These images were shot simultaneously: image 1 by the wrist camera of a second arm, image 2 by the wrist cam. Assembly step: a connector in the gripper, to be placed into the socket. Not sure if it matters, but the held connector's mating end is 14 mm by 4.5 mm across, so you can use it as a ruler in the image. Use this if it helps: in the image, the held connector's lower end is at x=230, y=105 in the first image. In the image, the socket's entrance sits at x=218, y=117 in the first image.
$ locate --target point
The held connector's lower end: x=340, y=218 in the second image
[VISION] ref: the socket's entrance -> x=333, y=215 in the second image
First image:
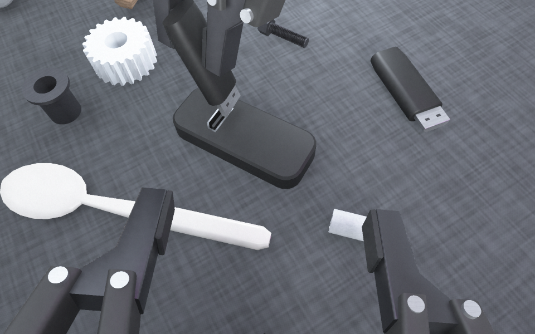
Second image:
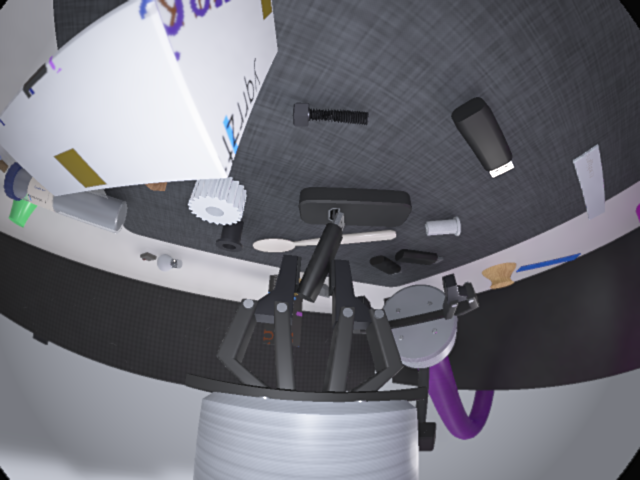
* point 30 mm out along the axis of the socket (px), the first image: x=209, y=75
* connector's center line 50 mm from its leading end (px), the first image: x=179, y=13
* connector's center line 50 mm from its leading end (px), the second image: x=306, y=296
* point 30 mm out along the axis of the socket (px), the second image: x=333, y=260
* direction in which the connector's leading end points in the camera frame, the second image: [0.40, -0.84, 0.37]
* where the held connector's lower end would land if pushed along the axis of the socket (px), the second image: x=340, y=210
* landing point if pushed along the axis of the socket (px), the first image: x=231, y=112

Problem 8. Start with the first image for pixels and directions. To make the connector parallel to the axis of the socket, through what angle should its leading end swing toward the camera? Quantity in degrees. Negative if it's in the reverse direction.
-14

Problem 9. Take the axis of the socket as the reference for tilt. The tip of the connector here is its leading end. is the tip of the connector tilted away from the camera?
no

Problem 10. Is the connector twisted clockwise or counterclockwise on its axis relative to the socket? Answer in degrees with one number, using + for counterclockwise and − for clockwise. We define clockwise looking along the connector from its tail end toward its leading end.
7

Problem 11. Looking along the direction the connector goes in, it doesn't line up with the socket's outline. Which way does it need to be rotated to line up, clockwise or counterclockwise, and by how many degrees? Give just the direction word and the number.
clockwise 7

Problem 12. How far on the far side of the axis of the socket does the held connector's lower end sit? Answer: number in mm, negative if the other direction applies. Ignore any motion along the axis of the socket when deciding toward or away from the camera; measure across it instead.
1.4

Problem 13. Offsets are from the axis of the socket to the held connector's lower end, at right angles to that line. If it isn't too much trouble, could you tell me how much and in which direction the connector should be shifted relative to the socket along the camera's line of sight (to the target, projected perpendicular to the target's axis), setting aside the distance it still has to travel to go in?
1.4 mm toward the camera

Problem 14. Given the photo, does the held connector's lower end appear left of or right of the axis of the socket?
right

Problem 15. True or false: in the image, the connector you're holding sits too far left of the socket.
False
